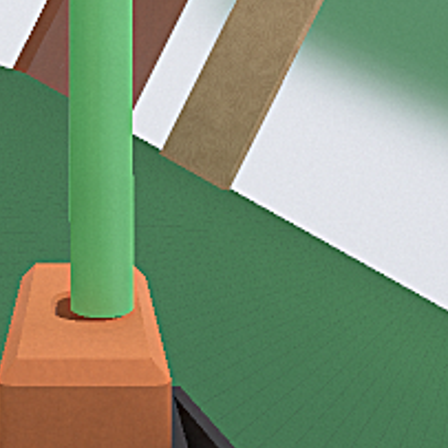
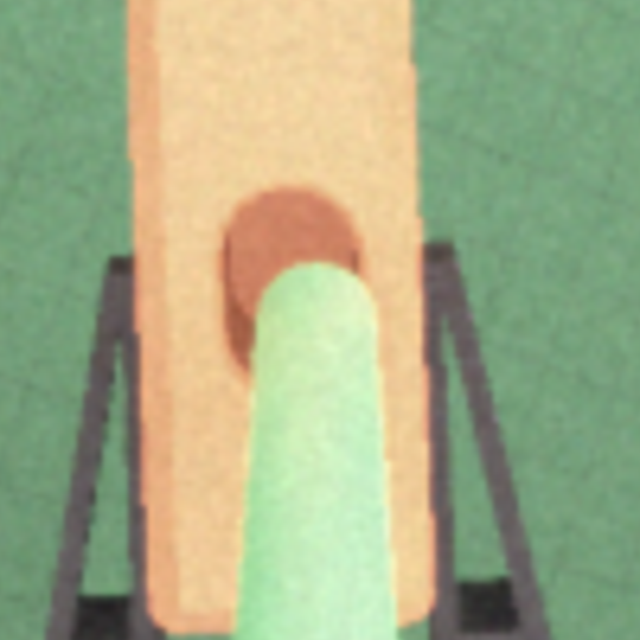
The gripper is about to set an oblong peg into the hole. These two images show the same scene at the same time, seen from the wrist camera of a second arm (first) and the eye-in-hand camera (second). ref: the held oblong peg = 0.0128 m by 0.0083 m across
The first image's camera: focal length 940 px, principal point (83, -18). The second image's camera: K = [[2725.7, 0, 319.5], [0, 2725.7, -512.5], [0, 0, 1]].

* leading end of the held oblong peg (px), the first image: (102, 301)
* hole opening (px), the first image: (89, 304)
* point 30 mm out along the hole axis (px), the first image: (89, 86)
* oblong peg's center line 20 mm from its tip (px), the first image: (101, 151)
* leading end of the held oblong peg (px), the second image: (316, 355)
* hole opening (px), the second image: (290, 291)
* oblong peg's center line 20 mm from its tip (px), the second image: (315, 457)
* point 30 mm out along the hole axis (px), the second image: (286, 412)
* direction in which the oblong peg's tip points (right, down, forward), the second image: [0.00, 0.00, 1.00]
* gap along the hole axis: 1.6 mm
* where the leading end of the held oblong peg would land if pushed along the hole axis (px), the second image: (316, 349)
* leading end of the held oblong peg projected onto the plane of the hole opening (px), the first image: (102, 313)

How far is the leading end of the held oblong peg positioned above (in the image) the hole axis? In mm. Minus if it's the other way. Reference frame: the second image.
-4.0

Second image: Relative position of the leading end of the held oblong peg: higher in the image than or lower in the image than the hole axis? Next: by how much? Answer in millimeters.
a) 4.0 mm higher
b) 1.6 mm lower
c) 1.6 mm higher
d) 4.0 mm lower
d

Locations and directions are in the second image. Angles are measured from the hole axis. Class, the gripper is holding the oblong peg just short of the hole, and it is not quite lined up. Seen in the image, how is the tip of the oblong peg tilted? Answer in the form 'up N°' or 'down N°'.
up 3.0°

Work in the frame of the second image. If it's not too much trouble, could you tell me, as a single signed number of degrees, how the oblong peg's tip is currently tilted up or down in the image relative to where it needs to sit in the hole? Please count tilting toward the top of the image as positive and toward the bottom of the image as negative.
+3.0°

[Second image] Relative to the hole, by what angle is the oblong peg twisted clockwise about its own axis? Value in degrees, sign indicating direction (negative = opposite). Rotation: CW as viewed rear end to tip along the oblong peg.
2.5

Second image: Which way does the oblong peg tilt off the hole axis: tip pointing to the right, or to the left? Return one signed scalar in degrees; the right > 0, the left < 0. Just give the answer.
0.1

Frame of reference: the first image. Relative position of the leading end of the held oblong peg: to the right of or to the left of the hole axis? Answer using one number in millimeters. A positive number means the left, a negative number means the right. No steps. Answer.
-1.7

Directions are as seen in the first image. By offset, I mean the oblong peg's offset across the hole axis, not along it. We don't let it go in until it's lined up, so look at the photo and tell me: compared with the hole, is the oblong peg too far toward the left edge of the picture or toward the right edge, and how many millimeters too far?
Toward the right edge, 1.7 mm

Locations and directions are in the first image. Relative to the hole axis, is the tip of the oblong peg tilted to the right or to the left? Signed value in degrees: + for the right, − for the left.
0.2
